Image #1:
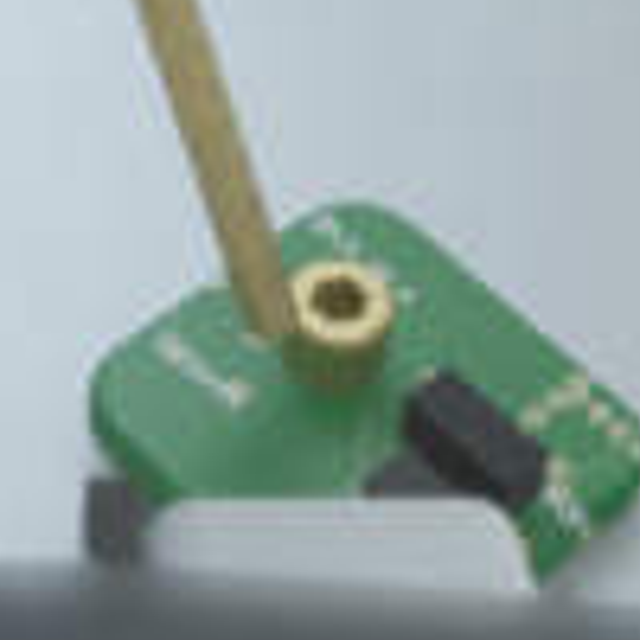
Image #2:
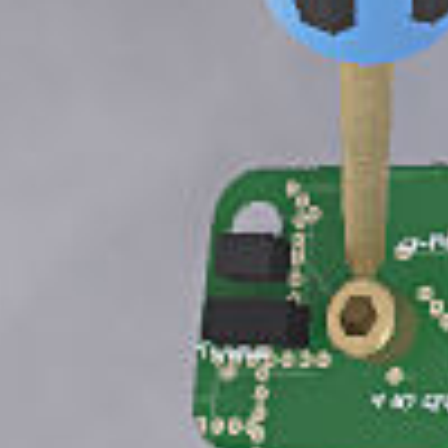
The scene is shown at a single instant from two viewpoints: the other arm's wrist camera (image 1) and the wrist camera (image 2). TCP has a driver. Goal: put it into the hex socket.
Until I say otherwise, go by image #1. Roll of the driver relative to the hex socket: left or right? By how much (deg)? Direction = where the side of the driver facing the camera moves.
Unclear from this view: probably between 17.0 degrees left and 12.0 degrees right. I'd look again from closer, or from another side.

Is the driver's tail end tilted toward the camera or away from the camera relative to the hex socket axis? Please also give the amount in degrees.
away, 16.5 degrees

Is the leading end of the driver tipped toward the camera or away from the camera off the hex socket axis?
toward

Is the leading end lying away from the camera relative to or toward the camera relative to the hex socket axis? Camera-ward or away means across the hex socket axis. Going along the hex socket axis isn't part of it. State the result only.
toward

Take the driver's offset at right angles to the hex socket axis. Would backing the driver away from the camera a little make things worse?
No

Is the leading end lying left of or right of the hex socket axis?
left

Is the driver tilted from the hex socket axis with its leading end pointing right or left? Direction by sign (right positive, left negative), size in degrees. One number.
20.6

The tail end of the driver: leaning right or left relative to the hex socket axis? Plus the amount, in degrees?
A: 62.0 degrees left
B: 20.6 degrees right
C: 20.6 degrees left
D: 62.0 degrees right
C
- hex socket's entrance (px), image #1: [339, 299]
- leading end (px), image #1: [276, 327]
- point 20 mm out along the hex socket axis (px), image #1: [366, 90]
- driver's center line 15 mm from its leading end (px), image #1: [209, 130]
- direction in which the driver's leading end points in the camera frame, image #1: [0.31, 0.78, 0.54]
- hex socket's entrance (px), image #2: [358, 316]
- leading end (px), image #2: [364, 259]
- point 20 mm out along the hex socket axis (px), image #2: [252, 274]
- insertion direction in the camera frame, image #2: [0.44, 0.37, 0.82]
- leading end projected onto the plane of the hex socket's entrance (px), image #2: [368, 261]
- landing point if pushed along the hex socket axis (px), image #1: [275, 335]
